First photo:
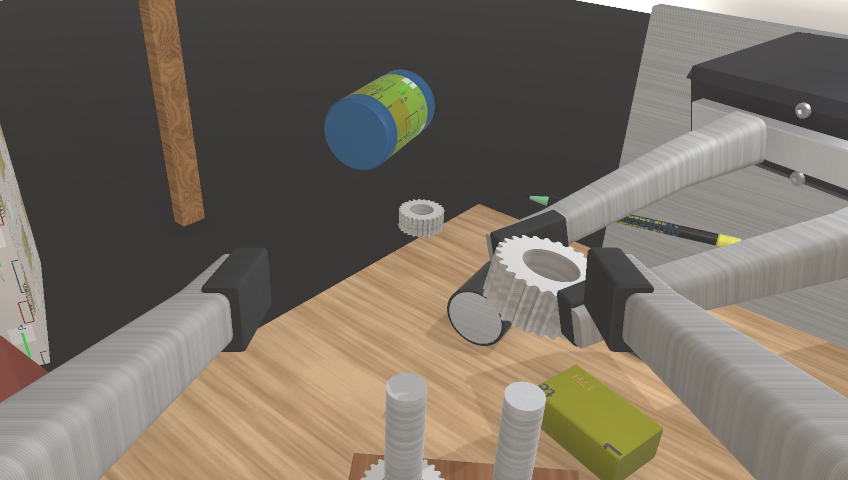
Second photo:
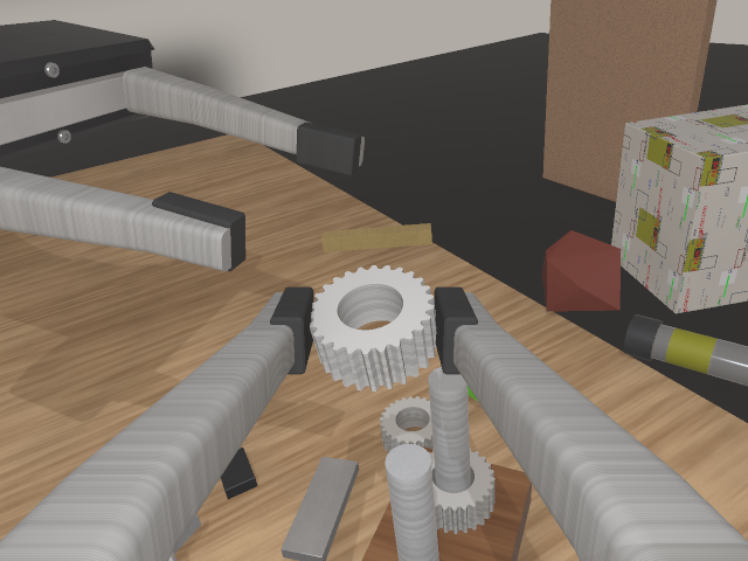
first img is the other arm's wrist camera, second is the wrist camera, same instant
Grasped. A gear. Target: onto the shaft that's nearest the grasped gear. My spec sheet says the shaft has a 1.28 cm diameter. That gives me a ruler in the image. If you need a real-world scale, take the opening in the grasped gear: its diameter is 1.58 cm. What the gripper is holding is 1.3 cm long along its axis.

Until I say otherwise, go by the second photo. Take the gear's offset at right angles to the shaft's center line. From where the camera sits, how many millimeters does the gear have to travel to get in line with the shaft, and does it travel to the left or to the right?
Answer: 4.1 mm, to the right

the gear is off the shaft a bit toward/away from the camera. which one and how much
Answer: away, 4.3 mm

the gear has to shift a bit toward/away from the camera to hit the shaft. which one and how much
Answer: toward, 4.3 mm

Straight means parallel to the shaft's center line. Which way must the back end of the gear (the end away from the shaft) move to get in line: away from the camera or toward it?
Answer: Away from the camera

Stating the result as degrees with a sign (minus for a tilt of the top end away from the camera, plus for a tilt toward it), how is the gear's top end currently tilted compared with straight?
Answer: +10°

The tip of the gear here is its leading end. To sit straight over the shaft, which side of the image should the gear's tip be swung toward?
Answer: Left

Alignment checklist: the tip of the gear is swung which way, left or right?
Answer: right
